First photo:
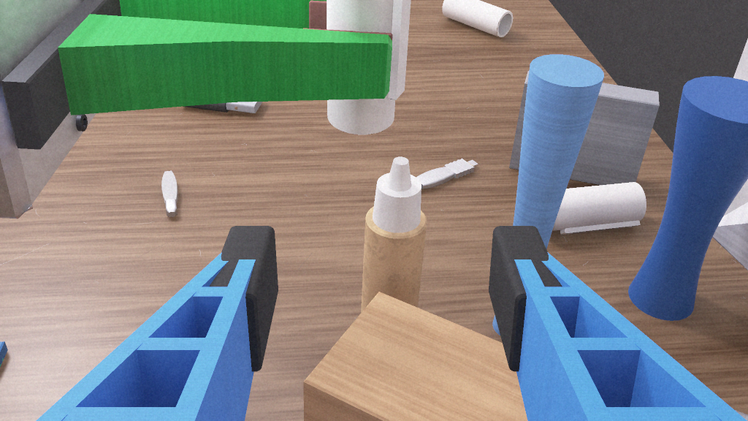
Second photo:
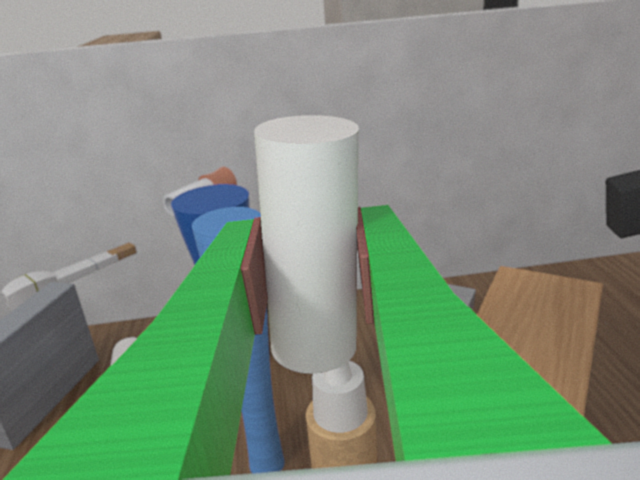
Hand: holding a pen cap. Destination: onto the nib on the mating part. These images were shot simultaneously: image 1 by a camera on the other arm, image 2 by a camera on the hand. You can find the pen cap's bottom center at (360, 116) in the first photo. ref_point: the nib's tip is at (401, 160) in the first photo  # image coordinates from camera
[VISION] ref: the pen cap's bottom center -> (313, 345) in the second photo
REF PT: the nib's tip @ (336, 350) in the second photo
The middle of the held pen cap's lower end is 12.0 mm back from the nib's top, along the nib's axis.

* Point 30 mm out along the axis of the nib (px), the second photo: (328, 252)
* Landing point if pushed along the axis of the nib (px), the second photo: (317, 384)

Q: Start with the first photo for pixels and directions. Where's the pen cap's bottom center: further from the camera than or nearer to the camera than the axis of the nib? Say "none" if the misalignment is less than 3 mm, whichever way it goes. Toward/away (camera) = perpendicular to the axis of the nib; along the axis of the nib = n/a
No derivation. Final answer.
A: Further
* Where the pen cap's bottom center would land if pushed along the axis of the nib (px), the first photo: (359, 150)

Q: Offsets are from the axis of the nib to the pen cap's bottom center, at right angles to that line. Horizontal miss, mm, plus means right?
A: -13 mm

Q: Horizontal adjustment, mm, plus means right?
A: 13 mm
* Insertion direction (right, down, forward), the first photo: [-0.04, 0.80, 0.60]
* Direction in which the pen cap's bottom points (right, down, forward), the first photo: [-0.03, 0.77, 0.64]
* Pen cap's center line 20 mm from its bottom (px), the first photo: (362, 57)
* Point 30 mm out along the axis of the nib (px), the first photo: (408, 71)

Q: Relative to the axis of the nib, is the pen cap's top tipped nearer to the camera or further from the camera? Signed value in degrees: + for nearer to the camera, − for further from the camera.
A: 3
